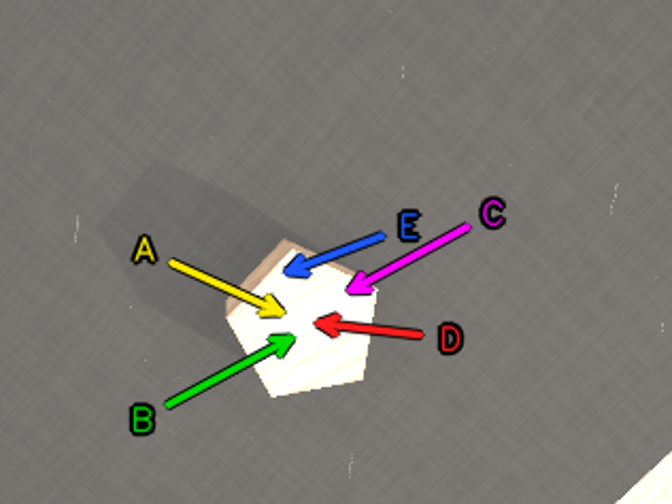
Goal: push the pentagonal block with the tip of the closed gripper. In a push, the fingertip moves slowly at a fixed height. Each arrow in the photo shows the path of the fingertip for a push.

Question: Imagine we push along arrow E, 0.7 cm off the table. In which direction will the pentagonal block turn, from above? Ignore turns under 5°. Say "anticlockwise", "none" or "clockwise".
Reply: anticlockwise

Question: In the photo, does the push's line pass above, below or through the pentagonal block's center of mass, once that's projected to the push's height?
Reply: Above it

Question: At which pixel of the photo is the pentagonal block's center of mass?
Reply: (301, 317)

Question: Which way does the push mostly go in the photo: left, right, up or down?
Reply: left
